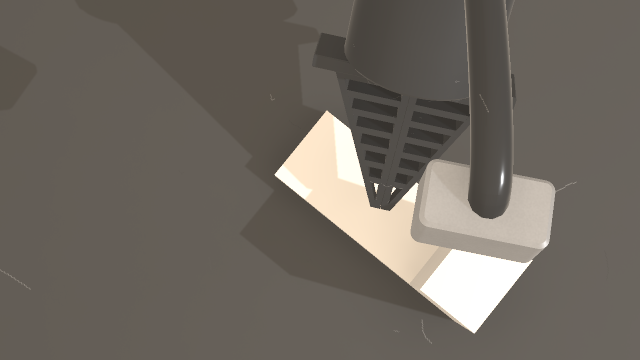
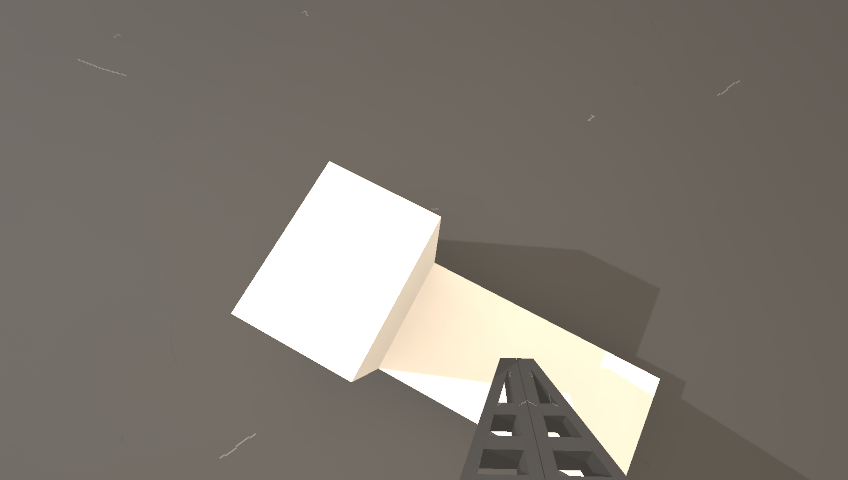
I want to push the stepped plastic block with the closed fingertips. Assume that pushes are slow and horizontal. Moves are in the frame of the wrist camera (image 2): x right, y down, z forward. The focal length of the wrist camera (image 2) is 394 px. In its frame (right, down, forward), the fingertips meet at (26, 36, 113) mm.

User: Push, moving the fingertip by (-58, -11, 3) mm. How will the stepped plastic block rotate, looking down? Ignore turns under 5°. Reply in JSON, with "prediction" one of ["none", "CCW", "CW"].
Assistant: {"prediction": "CW"}

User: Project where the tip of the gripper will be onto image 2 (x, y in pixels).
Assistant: (316, 322)

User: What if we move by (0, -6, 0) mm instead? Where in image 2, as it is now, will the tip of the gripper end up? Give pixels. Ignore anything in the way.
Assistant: (515, 343)

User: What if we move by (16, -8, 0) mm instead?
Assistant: (569, 335)

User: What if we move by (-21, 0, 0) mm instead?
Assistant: (442, 364)
